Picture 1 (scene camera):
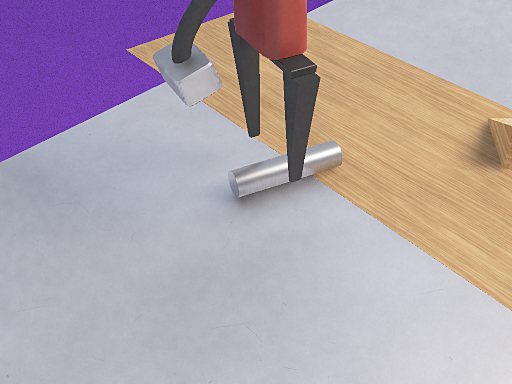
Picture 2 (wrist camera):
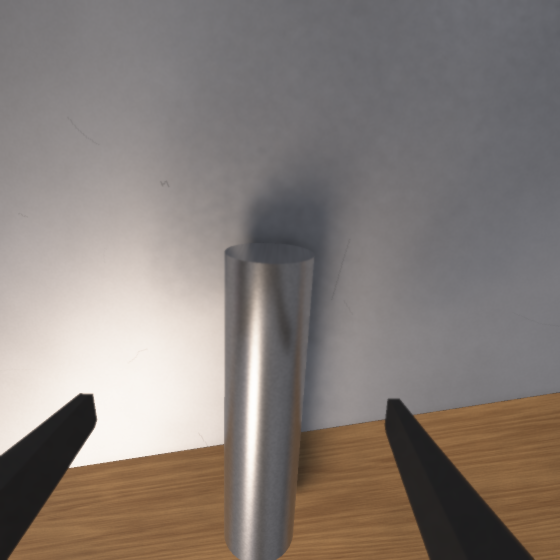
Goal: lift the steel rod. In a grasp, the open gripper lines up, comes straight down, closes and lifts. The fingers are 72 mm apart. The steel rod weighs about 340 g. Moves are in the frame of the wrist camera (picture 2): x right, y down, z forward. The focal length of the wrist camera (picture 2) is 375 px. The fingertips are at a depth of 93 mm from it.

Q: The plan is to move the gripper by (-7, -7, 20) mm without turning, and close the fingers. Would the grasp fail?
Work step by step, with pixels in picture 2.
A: Open fingertips: (104, 362) and (344, 366)
Their height above the table: 10 mm
Way in: clear.
The fingers overlap it by 14 mm from their tips.
Width at the pads: 24 mm
Once gripped, the pads press on it about 5° from head-on.
Weight: about 340 g
Center of mass: (263, 408), 14 mm horizontally from the middle of where it's gripped
The pads can hold that.
Answer: No.
